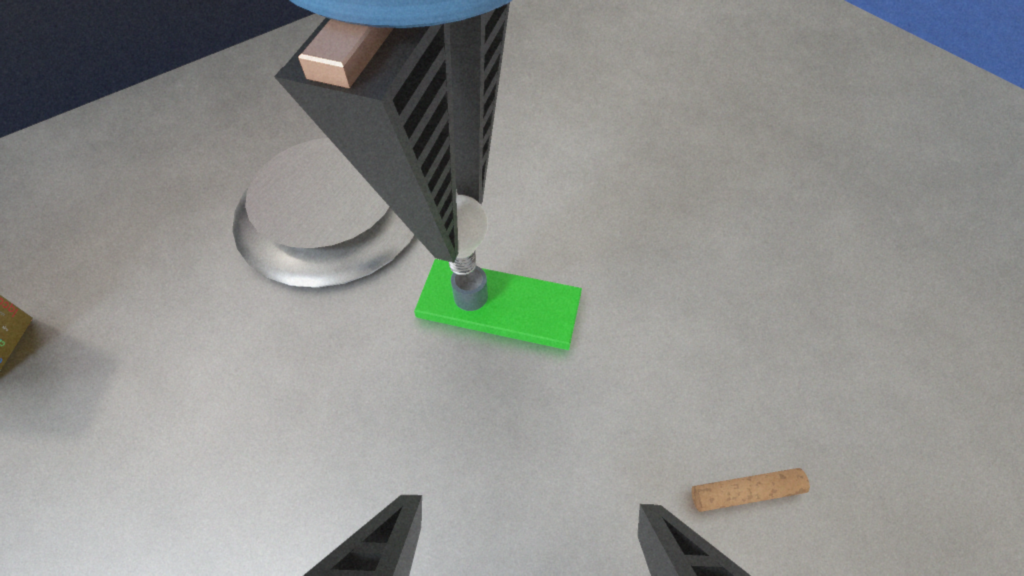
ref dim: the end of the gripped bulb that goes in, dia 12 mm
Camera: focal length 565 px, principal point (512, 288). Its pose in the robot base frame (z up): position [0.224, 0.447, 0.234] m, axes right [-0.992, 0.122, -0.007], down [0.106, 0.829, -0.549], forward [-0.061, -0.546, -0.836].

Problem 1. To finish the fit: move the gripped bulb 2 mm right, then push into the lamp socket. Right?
Not yet. Tilt the gripped bulb's rear end 3 deg towards the camera, pivoting on its leading end. Then make that move, and push it straight in.
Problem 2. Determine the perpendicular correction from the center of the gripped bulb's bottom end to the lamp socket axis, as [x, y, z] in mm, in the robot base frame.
[-1.7, 0.1, 0.0]
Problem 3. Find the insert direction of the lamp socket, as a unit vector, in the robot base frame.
[0.00, 0.00, -1.00]
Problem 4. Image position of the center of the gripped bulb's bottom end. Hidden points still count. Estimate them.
(462, 264)
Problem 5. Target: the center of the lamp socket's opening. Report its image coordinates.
(468, 278)
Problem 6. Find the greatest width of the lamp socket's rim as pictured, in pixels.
28 px
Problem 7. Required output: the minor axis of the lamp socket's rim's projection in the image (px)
23 px
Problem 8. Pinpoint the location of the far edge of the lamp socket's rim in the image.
(467, 267)
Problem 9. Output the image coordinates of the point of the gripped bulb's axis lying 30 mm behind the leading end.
(458, 217)
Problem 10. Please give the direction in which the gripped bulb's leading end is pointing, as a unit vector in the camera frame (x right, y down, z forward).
[-0.02, 0.59, 0.80]
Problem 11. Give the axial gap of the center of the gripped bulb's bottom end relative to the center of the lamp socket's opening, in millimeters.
11 mm
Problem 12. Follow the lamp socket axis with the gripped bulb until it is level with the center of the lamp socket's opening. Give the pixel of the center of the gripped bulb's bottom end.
(464, 279)
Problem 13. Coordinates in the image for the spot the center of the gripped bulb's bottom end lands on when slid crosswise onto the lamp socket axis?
(466, 264)
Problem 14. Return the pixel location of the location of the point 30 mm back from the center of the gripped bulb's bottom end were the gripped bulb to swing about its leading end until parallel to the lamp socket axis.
(456, 220)
